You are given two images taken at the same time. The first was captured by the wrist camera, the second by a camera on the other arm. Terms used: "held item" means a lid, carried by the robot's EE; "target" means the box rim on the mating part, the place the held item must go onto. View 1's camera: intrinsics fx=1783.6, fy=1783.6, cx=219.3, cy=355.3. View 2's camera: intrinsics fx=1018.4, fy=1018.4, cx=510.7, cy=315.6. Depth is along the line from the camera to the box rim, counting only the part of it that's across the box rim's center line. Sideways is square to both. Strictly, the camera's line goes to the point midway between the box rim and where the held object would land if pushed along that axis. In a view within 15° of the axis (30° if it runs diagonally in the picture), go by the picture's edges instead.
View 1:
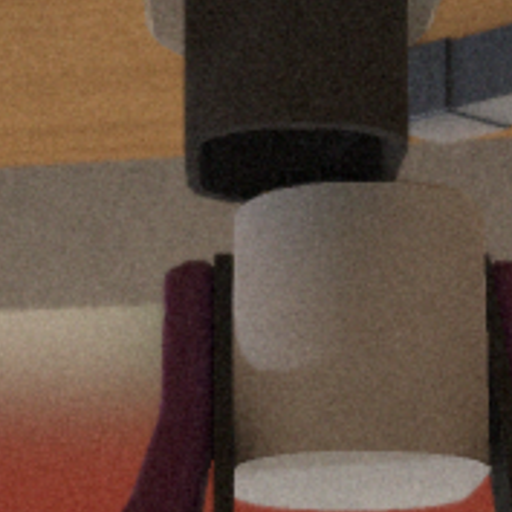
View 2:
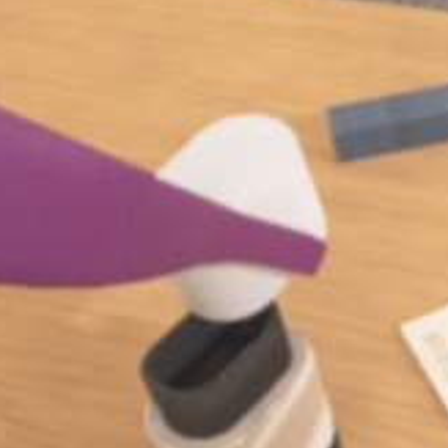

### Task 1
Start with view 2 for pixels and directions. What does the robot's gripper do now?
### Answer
Swing the lid's tail end 5° right and 4° away from the camera, pivoting on its leading end. Shift the lid 11.8 mm left and 14.6 mm towards the camera. Then slide it straight on.

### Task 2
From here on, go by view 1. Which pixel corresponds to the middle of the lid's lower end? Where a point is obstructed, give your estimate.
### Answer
[353, 236]

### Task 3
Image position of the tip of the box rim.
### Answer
[293, 167]

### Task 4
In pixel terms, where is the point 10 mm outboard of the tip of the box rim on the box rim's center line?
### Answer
[293, 302]

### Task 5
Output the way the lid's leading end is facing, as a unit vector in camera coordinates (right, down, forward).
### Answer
[0.01, -0.97, 0.22]

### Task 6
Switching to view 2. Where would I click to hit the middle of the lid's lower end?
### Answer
[253, 256]

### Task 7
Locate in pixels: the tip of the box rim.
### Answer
[210, 338]

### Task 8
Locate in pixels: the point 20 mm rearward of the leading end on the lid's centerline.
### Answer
[217, 179]

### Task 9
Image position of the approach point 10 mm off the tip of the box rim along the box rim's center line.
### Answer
[194, 299]

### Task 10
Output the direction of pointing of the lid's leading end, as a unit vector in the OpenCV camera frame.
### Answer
[0.10, 0.60, 0.80]

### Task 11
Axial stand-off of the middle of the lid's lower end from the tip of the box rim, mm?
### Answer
1.7 mm

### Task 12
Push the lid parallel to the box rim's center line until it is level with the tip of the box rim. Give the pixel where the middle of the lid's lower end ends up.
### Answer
[255, 262]

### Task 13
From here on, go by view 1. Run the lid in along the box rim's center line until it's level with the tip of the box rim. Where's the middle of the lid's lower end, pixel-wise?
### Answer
[353, 216]

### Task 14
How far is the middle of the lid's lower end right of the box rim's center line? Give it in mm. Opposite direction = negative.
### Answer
+4.6

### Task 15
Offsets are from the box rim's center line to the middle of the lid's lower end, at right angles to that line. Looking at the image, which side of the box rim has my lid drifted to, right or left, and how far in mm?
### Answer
Right, 4.6 mm
